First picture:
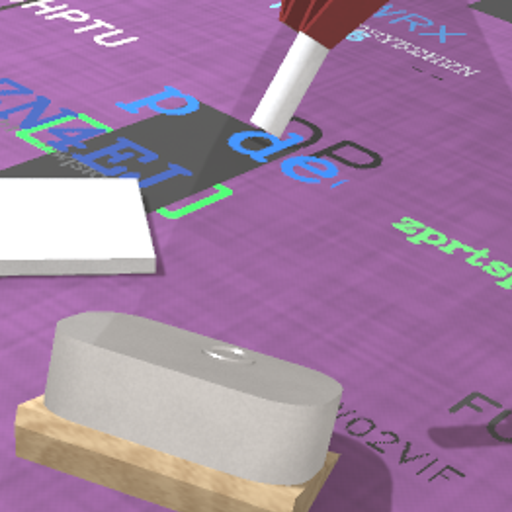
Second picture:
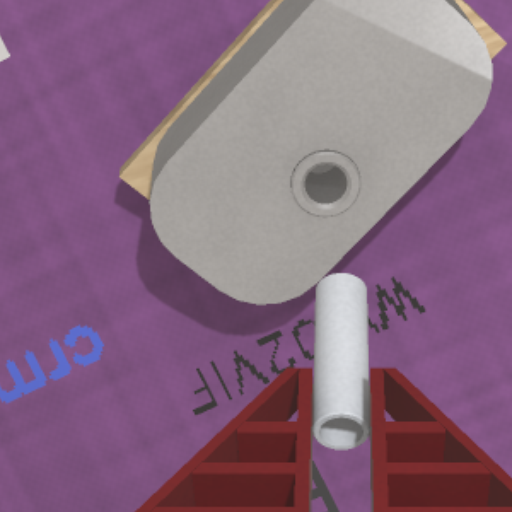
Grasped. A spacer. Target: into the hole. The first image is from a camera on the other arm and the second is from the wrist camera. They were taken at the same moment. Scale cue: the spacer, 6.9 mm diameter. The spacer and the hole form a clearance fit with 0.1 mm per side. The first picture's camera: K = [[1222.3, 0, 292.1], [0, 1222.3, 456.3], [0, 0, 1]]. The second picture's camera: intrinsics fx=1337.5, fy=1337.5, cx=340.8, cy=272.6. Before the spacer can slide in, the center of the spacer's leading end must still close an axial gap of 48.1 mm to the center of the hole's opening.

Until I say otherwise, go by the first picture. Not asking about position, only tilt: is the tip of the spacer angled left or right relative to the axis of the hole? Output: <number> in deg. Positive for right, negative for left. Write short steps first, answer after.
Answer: Tip at (264, 129)
10 mm back along its center line: (289, 85)
If it were straight, that would be at (275, 79)
The difference has a component of 14.9 px right
At about 4.97 px/mm, that's 14.9 / 4.97 = 3.0 mm
Its back end leans asin(3.0 / 10) = 17° that way, so its tip points left
=> -17

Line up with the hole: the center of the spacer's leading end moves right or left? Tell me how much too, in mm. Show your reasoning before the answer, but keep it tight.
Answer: Tip at (264, 129), hole at (229, 352)
Gap along the axis ≈ 48.1 mm
Pushed straight in, it lands at (216, 353)
Its miss has a component of 12.4 px left
Scale that way ≈ 4.6 px/mm
Offset = 12.4 / 4.6 = 2.7 mm
=> 2.7 mm right

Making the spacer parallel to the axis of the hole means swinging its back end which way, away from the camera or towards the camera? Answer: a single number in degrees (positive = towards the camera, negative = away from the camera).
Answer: 2

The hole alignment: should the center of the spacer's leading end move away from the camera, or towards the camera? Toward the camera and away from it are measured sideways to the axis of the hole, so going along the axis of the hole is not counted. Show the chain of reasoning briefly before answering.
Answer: The first picture: tip at (264, 129), hole at (229, 352)
The second picture: tip at (341, 292), hole at (326, 185)
Let g be the gap along the axis, d the offset away from the first picture's camera, and s the offset to the right in the first picture
s ≈ -2.7 mm
In the first picture it looks 45.7 mm out along the axis: 0.97 g + 0.25 d = 45.7
In the second picture it looks -1.2 mm across the axis (right is positive): 0.8 d - 0.6 s = -1.2
Solving: g = 48.0 mm, d = -3.5 mm
=> away
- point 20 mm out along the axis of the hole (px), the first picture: (248, 263)
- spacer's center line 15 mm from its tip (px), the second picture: (341, 374)
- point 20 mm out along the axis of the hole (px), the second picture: (337, 233)
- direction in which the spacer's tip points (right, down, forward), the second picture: [0.00, -0.67, 0.74]
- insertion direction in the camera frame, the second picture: [-0.10, -0.43, 0.90]
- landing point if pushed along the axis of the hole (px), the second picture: (313, 163)

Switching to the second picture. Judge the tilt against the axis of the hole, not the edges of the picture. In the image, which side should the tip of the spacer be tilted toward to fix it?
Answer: Left

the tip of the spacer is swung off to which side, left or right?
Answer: right
